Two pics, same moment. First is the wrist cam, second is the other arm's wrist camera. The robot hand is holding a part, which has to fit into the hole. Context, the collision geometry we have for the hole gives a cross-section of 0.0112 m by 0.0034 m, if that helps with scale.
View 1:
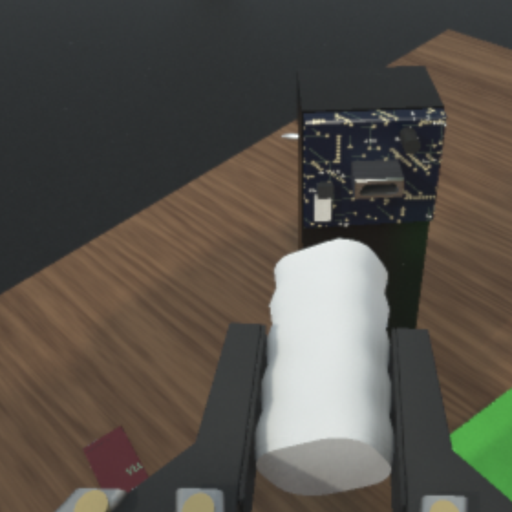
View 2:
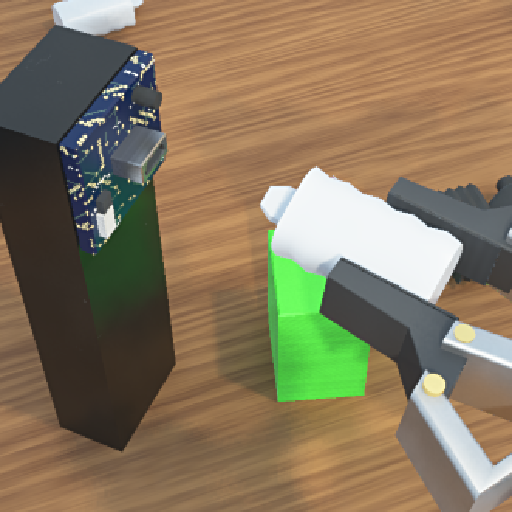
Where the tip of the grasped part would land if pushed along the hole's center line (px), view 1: (317, 136)
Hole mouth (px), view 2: (155, 158)
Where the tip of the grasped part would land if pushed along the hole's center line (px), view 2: (114, 148)
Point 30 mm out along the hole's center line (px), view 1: (398, 261)

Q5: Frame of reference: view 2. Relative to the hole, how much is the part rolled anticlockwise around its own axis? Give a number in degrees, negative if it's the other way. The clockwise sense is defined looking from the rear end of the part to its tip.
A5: 29

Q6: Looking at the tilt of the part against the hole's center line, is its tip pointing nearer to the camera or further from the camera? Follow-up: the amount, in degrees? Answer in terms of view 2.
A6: 0°

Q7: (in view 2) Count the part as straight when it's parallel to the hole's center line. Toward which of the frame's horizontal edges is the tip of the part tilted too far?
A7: Toward the top edge

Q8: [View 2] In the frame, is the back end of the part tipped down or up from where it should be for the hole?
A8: down
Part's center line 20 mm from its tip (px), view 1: (329, 320)
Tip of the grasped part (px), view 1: (332, 242)
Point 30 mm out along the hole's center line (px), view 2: (251, 188)
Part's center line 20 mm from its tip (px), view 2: (337, 232)
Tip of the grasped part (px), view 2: (266, 195)
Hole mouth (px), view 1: (379, 189)

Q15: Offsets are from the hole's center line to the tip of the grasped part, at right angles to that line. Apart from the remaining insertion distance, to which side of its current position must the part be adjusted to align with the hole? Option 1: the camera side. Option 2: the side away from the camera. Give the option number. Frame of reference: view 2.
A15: 2

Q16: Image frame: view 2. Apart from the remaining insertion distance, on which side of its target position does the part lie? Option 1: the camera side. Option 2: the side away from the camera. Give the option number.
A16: 1

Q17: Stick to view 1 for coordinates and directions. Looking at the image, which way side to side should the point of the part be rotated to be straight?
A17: Left

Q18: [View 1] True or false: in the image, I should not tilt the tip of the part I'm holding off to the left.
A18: False
